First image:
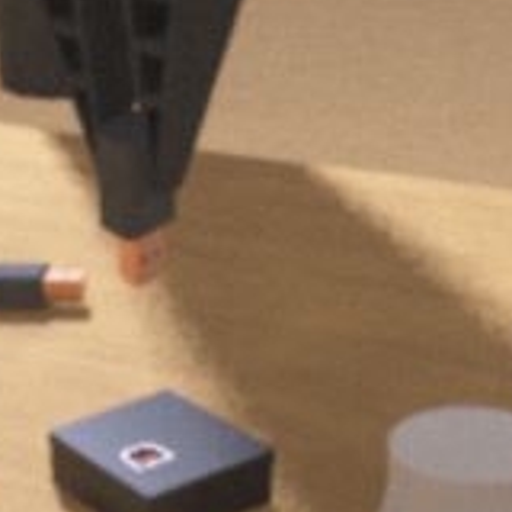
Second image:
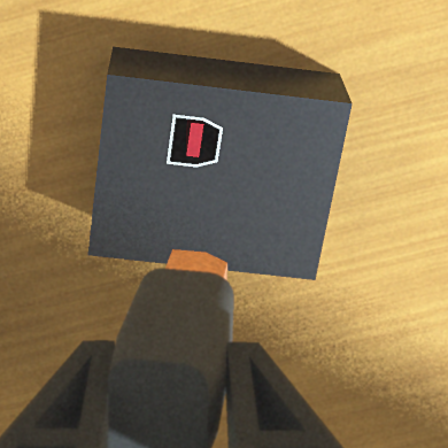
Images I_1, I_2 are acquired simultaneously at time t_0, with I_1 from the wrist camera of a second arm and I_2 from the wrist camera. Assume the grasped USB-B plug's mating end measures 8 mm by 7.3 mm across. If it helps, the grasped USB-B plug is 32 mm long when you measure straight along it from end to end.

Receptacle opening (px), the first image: (144, 455)
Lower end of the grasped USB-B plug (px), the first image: (139, 275)
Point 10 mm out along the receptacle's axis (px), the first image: (143, 414)
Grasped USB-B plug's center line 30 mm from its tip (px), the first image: (134, 135)
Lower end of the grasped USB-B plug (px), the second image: (199, 279)
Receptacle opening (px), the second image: (195, 142)
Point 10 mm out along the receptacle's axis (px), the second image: (195, 168)
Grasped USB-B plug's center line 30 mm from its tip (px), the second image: (160, 408)
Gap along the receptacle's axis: 41.4 mm
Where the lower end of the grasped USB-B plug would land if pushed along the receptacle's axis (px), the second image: (195, 142)
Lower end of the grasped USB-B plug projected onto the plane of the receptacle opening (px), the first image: (144, 455)
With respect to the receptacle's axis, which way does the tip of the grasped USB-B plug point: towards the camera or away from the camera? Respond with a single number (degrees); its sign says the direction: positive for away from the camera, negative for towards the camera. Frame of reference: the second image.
+9
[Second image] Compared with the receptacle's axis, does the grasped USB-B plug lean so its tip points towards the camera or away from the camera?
Away
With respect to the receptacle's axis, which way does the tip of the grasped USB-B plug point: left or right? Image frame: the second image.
Right
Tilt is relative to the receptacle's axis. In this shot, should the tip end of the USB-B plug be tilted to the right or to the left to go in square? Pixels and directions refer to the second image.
It should be tilted to the left.
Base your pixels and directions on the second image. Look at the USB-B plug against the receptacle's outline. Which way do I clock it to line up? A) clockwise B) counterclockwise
A
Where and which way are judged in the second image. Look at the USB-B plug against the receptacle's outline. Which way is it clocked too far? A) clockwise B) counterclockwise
B
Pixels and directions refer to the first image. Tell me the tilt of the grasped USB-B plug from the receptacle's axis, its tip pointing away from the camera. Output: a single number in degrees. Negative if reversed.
+12
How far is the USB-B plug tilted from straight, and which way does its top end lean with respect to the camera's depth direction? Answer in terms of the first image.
12 degrees, top end toward the camera
